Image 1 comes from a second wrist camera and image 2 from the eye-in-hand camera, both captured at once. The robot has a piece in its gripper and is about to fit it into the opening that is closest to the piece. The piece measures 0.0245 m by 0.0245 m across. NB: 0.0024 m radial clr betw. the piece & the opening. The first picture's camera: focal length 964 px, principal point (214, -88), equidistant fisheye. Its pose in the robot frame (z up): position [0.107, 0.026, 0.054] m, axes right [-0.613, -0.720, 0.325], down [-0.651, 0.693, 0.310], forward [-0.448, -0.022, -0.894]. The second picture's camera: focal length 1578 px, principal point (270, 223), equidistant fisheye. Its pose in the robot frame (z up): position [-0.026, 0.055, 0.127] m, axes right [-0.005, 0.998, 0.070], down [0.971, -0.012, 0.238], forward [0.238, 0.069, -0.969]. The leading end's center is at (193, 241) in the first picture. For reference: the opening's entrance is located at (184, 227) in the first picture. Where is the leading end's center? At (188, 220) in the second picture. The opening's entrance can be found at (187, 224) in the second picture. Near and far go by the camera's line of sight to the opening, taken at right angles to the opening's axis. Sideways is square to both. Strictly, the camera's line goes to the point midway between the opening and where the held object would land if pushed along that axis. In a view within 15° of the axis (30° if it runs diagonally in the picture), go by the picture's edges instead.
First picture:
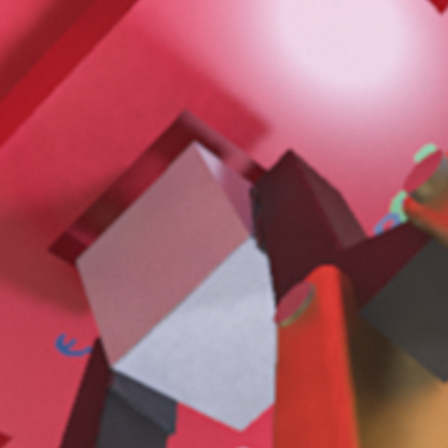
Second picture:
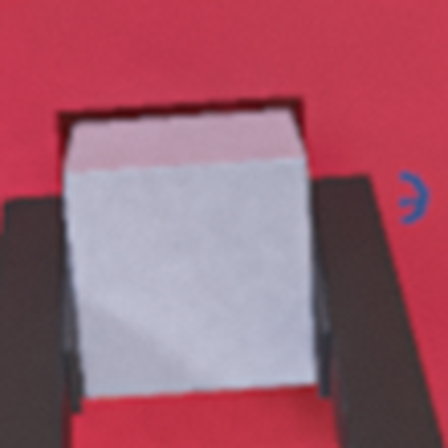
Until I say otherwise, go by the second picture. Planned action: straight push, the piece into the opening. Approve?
No. Tilt the piece's rear end 2° toward the top of the picture, pivoting on its leading end. Then guide it straight in.
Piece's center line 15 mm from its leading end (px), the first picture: (225, 304)
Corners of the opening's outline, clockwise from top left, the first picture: (185, 108), (313, 202), (183, 328), (45, 250)
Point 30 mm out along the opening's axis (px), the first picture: (257, 364)
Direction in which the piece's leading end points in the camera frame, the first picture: [-0.30, -0.28, 0.91]
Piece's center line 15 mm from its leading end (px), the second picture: (191, 258)
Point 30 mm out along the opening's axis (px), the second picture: (192, 295)
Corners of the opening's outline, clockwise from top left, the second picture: (54, 110), (304, 94), (315, 332), (74, 349)
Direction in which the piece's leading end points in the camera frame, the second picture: [-0.07, -0.28, 0.96]
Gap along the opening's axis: 0.0025 m
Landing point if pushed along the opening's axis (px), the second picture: (188, 215)
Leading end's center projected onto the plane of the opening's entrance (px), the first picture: (188, 231)
